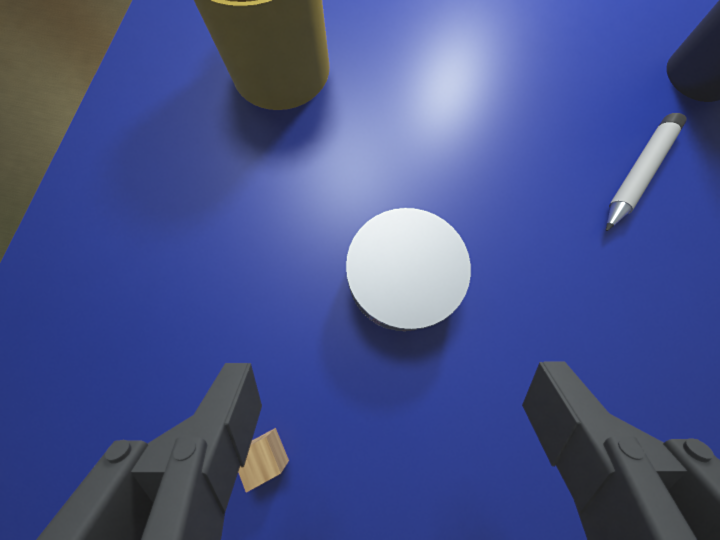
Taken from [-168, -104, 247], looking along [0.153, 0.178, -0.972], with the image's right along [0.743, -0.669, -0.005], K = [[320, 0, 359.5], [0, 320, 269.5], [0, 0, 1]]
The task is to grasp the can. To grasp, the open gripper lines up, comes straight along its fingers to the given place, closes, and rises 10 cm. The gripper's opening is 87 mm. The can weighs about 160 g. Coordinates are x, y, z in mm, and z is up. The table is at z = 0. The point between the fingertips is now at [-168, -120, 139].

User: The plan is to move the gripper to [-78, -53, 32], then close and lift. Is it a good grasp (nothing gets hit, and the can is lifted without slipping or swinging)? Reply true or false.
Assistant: false

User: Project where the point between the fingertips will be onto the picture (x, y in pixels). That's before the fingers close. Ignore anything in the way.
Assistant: [406, 208]

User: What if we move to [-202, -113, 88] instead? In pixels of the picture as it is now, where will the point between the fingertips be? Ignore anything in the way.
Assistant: [318, 413]
